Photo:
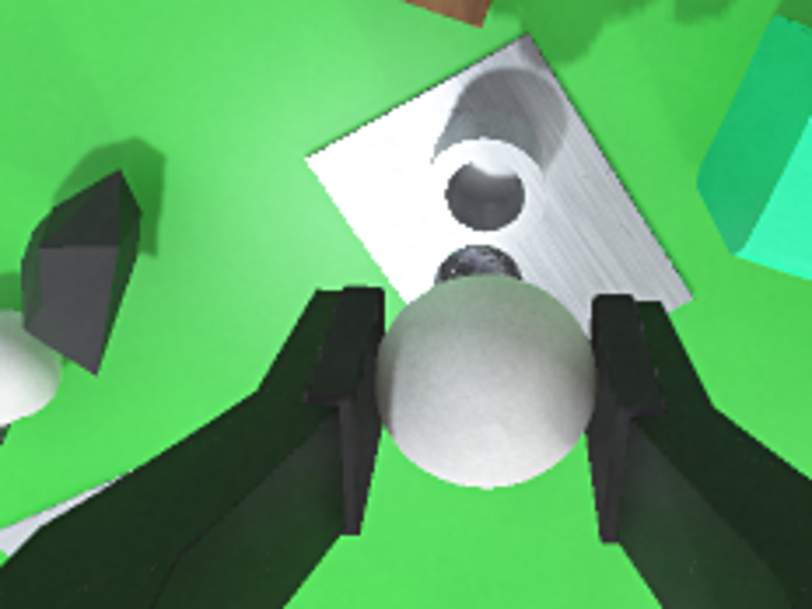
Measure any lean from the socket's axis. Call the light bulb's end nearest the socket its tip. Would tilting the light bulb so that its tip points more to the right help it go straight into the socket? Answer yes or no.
yes
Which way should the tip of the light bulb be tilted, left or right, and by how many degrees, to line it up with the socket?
Right, 3 degrees
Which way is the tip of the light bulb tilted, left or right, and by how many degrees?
Left, 3 degrees
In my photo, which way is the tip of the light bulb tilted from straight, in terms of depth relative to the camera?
Away from the camera
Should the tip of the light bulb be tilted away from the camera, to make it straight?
No
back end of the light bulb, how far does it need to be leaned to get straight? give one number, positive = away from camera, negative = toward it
+5°
